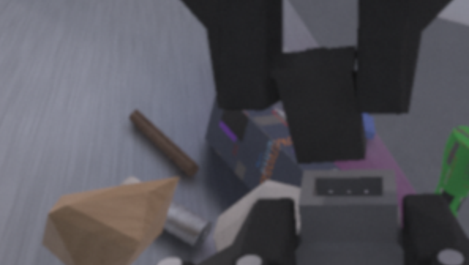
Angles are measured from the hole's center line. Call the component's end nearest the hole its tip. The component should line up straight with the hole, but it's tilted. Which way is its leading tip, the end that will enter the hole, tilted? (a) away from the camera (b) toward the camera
a
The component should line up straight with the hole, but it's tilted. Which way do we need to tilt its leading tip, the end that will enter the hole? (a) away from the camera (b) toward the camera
b
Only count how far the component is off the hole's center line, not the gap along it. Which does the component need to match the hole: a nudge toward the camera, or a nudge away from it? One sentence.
It needs a nudge toward the camera.
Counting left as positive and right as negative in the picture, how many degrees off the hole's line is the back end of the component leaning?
7°
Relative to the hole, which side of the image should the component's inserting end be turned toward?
Left
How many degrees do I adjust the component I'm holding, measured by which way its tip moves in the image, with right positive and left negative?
-7°
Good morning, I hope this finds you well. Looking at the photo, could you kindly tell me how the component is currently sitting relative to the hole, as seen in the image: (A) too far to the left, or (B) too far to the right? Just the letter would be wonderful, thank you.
A
